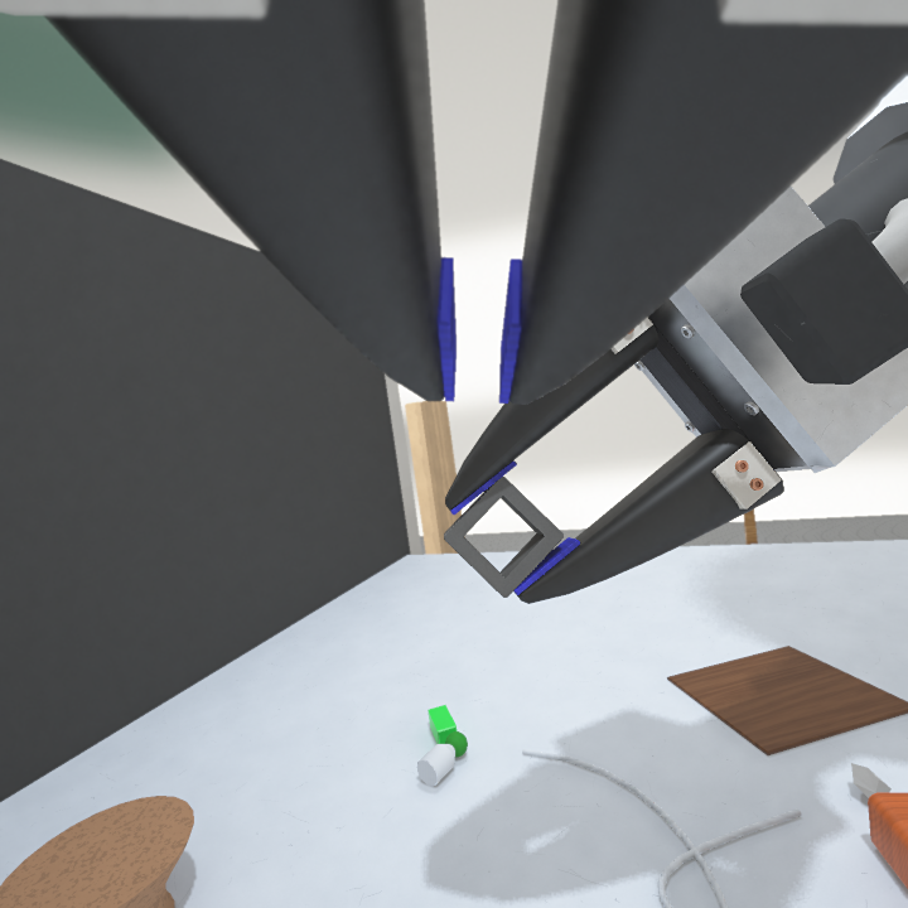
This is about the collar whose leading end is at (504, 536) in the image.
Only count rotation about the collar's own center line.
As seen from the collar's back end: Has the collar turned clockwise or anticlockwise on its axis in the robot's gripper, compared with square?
clockwise
